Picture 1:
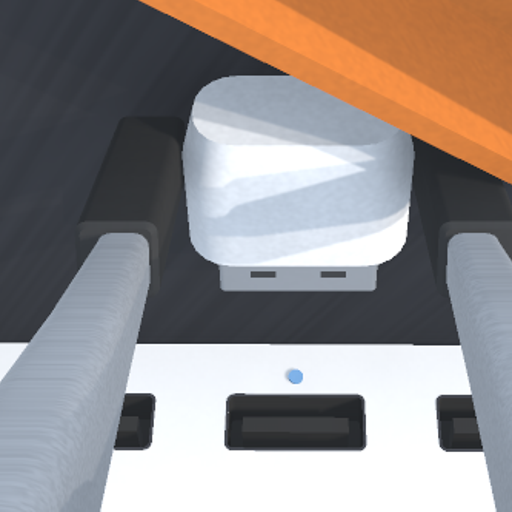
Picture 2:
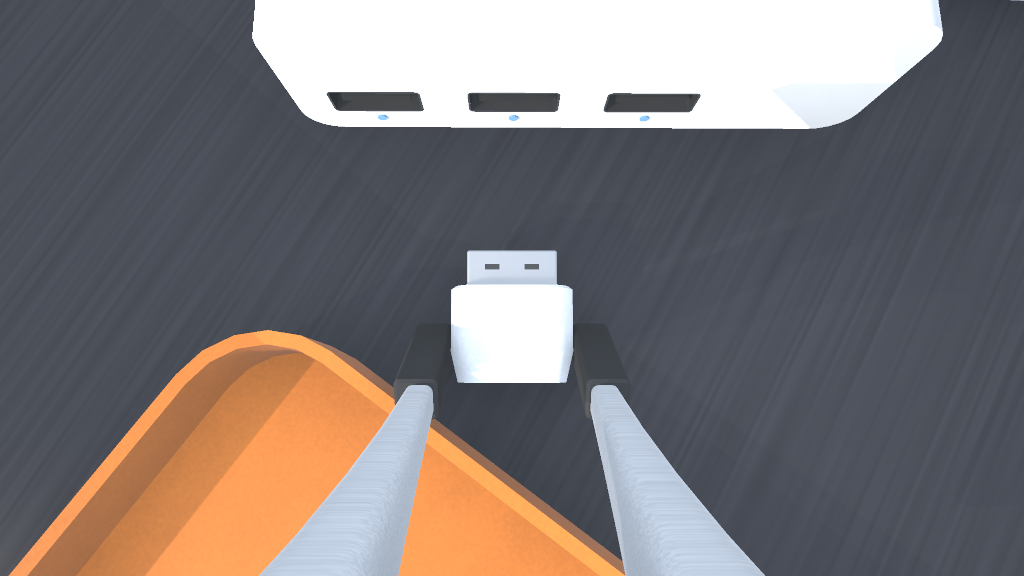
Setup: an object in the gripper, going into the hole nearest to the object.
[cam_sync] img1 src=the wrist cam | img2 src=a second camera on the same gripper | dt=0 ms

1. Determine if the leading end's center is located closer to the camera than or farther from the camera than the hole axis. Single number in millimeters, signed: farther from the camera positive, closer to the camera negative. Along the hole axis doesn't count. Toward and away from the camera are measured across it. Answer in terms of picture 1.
+4.1
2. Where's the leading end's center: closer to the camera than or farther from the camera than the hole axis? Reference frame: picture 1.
farther
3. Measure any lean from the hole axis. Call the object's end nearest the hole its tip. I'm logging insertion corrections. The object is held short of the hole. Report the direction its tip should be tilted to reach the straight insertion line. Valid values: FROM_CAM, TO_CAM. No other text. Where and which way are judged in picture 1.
FROM_CAM
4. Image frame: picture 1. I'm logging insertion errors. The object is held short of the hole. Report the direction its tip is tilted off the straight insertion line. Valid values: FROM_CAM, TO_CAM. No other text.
TO_CAM
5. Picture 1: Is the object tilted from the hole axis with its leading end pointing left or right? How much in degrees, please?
0°
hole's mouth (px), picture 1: (295, 421)
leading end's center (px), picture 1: (298, 267)
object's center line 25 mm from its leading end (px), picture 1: (298, 114)
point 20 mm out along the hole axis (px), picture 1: (295, 345)
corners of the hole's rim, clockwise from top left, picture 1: (229, 396), (362, 397), (363, 448), (226, 447)
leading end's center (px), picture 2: (511, 253)
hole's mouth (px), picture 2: (513, 102)
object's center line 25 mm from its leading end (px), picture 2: (511, 378)
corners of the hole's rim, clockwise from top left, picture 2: (468, 93), (558, 93), (556, 111), (471, 110)
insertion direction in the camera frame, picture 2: [0.00, -0.98, 0.19]
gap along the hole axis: 30.8 mm
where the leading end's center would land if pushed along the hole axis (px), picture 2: (512, 111)
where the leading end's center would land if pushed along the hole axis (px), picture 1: (297, 393)
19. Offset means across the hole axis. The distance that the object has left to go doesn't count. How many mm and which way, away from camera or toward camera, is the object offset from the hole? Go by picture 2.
4.1 mm away from the camera.
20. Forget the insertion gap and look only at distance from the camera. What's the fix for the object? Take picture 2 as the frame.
Move it toward the camera.
